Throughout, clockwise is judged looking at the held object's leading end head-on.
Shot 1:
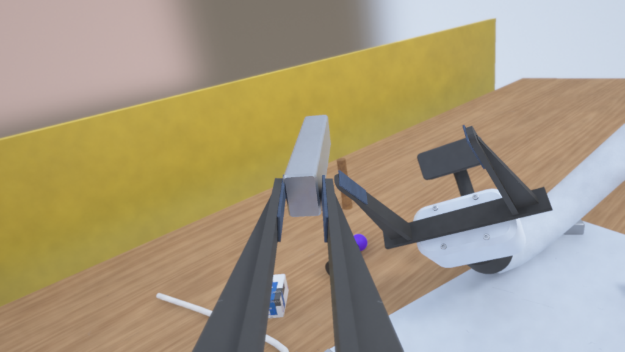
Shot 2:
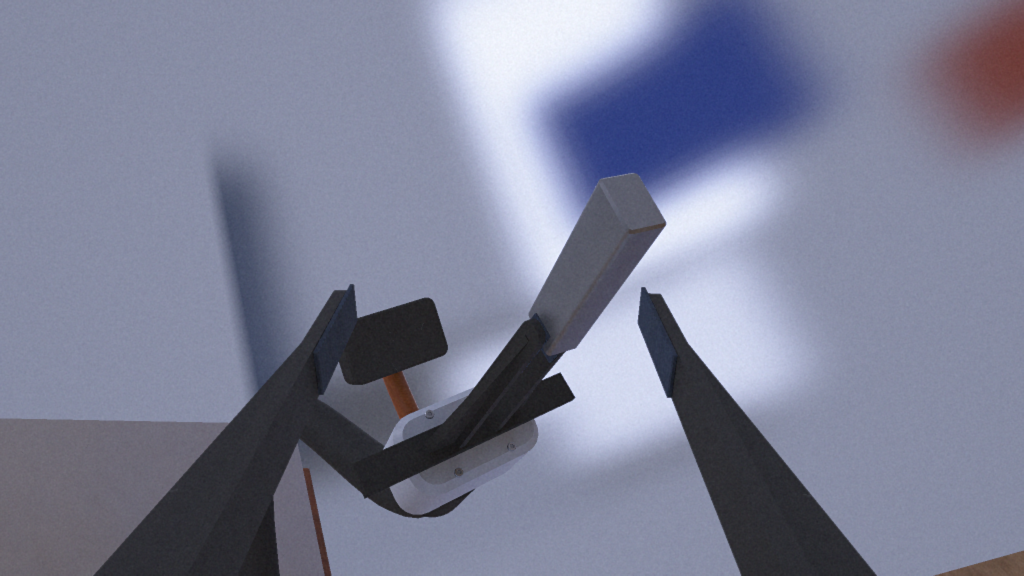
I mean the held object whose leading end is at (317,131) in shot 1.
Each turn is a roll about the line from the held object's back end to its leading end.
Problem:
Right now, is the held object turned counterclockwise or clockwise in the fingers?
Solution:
clockwise
